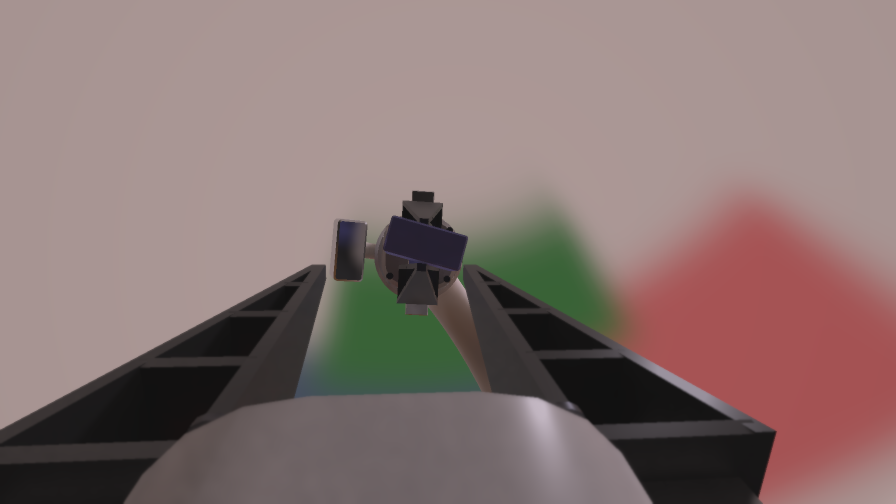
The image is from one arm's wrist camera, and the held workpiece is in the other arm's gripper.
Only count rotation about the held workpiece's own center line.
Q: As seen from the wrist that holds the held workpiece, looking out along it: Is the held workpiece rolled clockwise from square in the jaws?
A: no
